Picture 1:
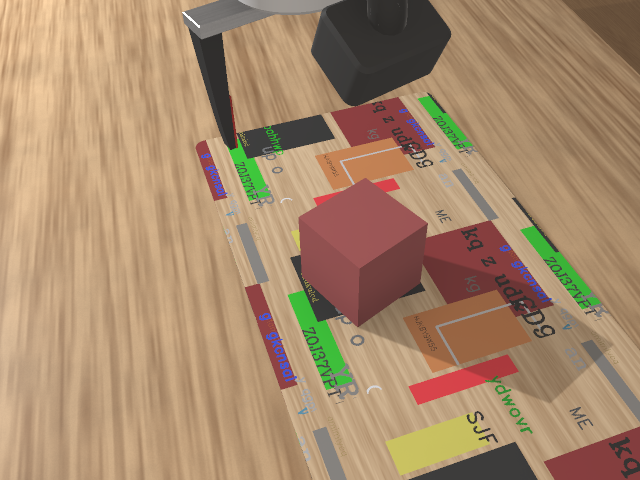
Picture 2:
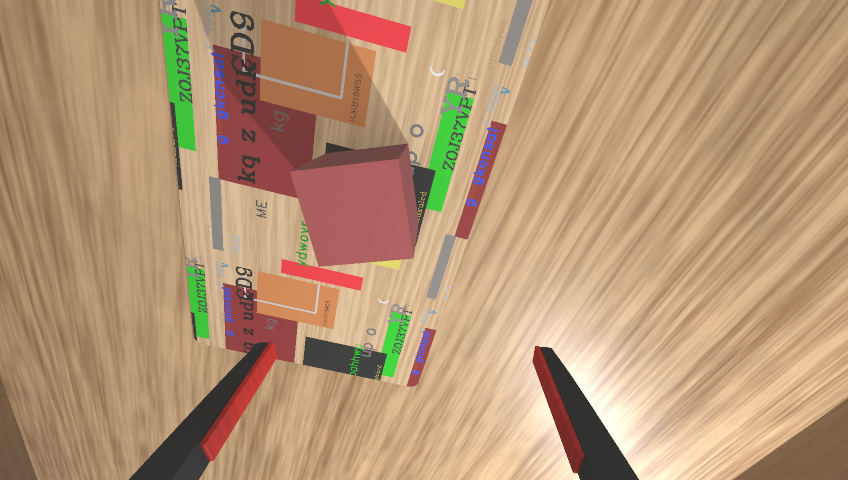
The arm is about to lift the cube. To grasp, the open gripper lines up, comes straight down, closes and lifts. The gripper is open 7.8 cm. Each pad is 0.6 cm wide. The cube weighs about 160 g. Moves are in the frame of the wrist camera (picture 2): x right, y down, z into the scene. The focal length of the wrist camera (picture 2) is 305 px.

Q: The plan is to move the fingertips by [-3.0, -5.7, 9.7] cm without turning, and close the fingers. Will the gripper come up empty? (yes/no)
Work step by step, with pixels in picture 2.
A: Open fingertips: [304, 202] and [428, 202]
Their height above the table: 3.1 cm
Way in: clear.
The fingers overlap it by 2.6 cm from their tips.
Width at the pads: 5.6 cm
Once gripped, the pads press on it about 5° from head-on.
Weight: about 160 g
Center of mass: [366, 201], 0.0 cm horizontally from the middle of where it's gripped
The pads can hold that.
Answer: no
